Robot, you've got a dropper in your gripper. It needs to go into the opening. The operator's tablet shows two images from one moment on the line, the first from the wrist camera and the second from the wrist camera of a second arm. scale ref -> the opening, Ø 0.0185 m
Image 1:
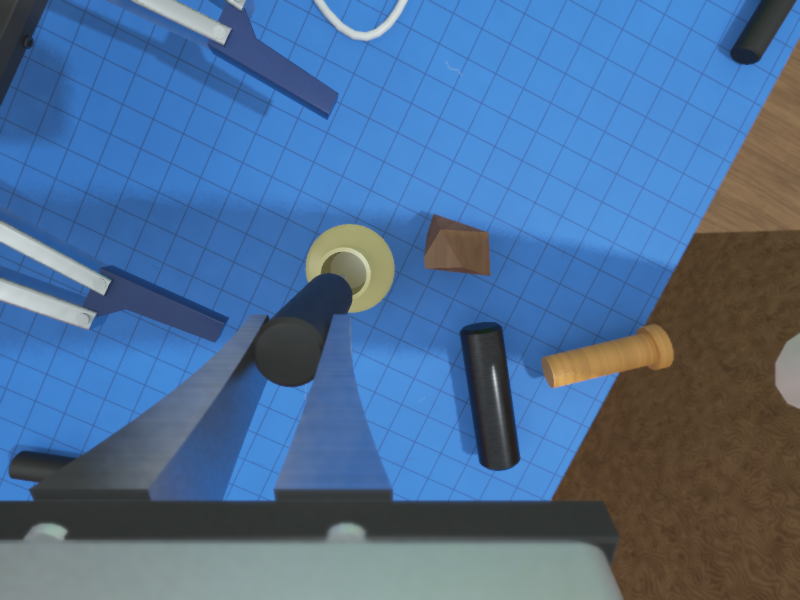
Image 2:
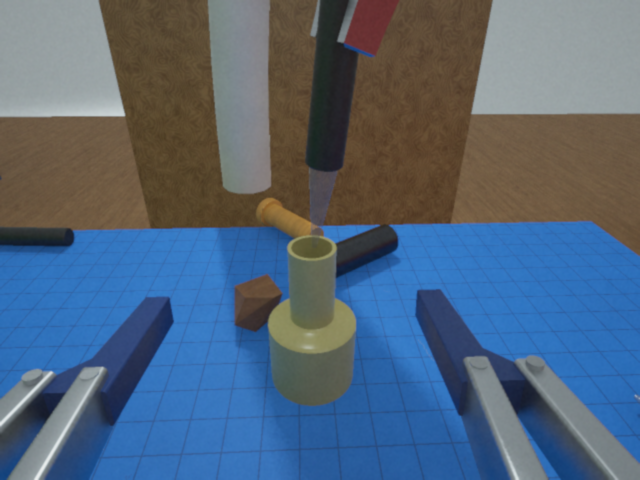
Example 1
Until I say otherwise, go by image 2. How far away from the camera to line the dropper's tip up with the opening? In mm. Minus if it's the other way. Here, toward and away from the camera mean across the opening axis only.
-0.2

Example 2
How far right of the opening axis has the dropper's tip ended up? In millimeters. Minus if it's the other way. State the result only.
1.0

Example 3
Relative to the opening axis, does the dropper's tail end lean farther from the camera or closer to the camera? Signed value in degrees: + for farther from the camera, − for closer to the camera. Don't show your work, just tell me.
0

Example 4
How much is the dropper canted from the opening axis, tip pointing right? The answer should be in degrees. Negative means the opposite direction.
-6

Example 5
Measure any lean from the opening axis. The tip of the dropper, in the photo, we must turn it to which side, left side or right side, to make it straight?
right

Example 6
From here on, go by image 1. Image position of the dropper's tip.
(342, 277)

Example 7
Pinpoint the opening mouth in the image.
(343, 274)

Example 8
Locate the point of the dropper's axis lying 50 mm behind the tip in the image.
(323, 304)

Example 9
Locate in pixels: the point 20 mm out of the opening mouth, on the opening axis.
(339, 278)

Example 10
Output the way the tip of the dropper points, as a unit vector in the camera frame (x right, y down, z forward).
[0.00, -0.21, 0.98]

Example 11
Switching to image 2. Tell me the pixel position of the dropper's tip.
(314, 246)

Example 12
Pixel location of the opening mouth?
(311, 247)

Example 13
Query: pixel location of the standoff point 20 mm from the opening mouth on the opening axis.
(311, 206)

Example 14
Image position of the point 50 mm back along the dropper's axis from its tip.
(327, 134)

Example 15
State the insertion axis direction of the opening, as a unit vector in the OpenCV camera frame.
[-0.01, 0.87, 0.50]

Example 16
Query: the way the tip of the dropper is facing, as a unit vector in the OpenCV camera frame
[-0.11, 0.87, 0.49]

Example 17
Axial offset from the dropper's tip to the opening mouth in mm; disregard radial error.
0.3 mm

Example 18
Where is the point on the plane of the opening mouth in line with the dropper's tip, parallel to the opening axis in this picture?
(314, 247)

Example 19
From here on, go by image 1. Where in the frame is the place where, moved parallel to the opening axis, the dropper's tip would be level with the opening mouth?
(342, 277)
